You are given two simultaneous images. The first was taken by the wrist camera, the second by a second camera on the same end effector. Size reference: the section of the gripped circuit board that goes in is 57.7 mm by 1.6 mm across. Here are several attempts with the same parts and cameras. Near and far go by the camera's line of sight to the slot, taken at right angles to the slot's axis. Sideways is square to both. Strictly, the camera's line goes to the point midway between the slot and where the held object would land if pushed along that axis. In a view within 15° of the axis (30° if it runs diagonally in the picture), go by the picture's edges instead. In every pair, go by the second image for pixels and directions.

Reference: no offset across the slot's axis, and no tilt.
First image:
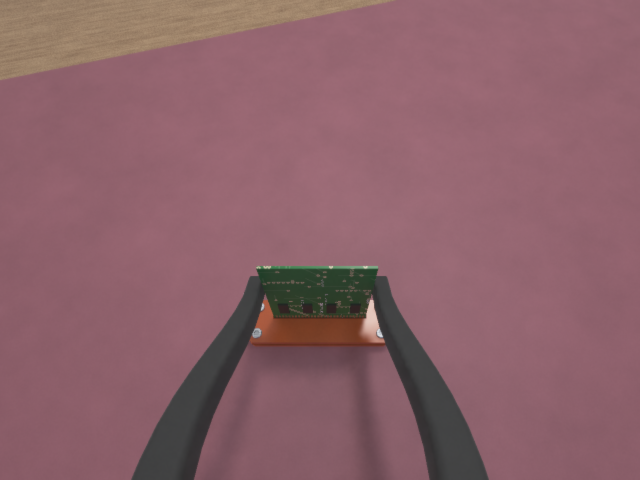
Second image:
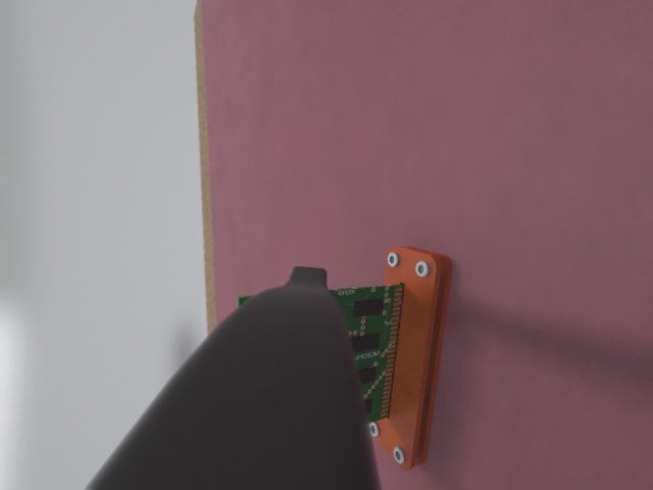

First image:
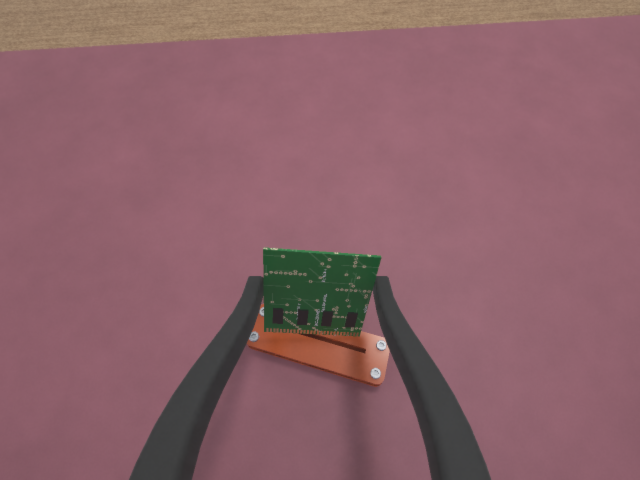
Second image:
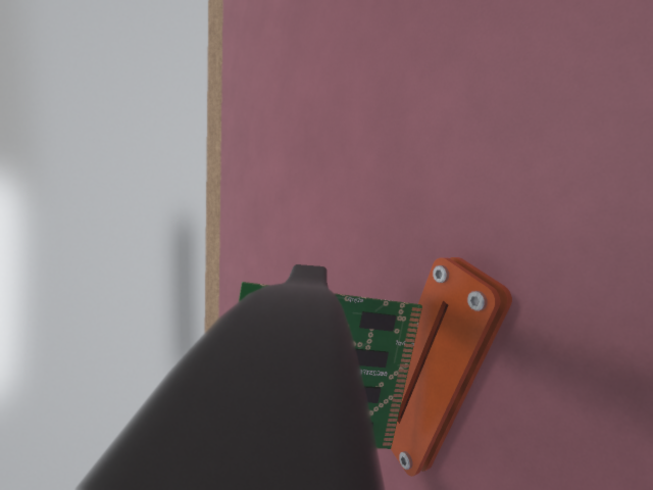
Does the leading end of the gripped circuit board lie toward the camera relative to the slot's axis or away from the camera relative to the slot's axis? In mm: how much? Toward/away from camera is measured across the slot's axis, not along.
away, 3.0 mm
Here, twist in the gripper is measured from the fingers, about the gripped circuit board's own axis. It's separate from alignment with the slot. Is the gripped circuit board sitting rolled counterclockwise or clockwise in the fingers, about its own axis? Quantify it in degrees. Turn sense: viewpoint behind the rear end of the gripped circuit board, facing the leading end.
counterclockwise, 1 degree
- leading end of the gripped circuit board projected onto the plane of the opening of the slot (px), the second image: (416, 375)

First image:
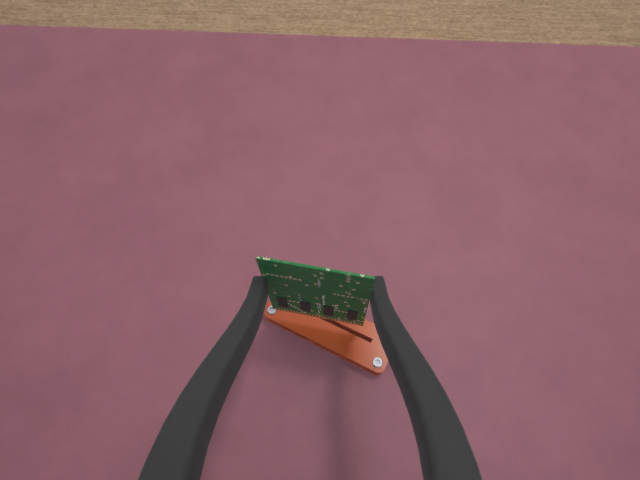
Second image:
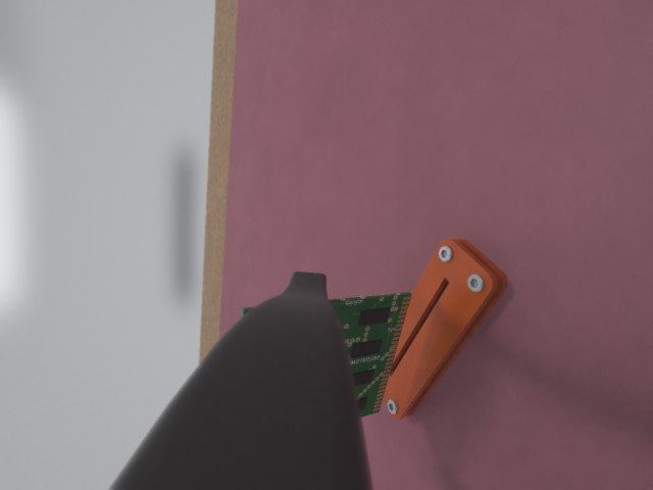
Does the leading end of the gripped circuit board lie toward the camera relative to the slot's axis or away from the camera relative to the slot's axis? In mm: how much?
away, 3.2 mm
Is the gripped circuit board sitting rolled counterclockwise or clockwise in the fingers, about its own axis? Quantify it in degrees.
clockwise, 11 degrees
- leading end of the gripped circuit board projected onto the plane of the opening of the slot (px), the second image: (415, 350)
